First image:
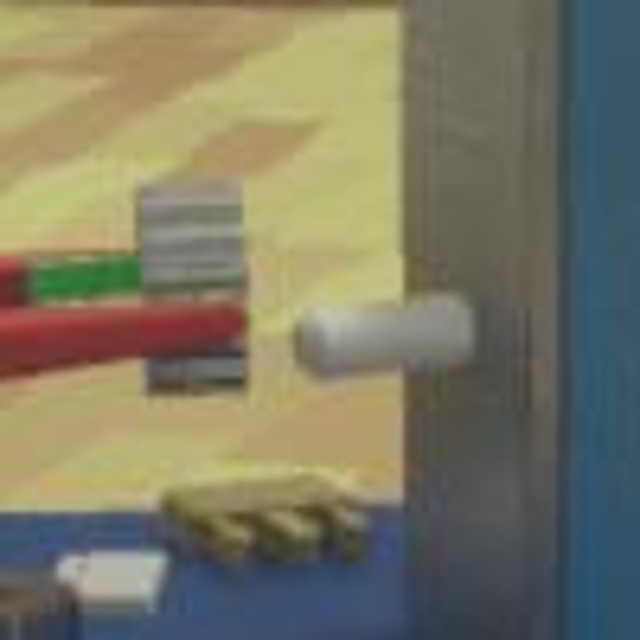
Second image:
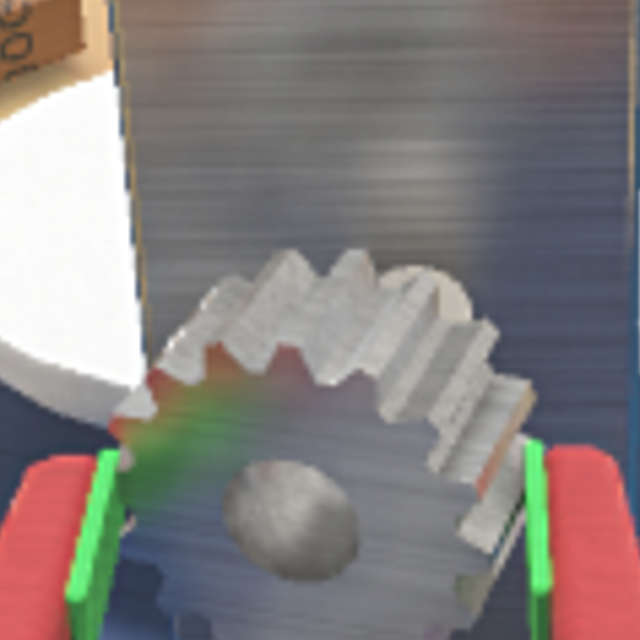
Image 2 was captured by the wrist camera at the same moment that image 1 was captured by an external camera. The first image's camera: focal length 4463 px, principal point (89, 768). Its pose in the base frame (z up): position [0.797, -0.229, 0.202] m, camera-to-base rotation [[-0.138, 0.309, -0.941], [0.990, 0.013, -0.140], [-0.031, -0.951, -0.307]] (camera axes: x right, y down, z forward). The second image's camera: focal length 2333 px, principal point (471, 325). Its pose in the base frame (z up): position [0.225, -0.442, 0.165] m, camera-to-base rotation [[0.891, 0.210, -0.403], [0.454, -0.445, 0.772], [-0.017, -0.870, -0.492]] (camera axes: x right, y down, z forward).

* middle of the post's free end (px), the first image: (299, 346)
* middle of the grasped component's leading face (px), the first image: (242, 286)
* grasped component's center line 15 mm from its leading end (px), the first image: (142, 291)
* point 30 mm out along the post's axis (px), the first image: (112, 366)
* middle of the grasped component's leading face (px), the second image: (356, 419)
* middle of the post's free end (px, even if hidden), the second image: (410, 462)
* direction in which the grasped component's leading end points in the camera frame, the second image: [0.29, -0.48, 0.83]
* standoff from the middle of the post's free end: 7.5 mm
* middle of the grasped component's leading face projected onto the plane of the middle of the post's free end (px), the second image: (359, 373)
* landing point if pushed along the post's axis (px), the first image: (288, 281)
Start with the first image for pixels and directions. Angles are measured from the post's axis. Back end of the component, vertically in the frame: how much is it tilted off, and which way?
3°, up
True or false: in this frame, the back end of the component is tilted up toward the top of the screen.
True
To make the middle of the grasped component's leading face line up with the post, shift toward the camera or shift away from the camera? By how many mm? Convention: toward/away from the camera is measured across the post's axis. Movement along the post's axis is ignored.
toward, 1.9 mm
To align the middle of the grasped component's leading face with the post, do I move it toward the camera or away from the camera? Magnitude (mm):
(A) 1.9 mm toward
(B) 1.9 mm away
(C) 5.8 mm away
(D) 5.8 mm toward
A
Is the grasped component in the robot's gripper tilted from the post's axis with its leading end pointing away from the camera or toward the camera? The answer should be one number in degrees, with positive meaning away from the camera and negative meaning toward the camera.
-17
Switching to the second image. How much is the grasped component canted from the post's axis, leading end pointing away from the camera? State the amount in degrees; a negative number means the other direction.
-2
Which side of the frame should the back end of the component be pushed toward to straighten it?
Right
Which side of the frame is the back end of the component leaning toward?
Left
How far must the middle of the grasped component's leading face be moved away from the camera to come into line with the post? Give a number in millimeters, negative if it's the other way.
8.8
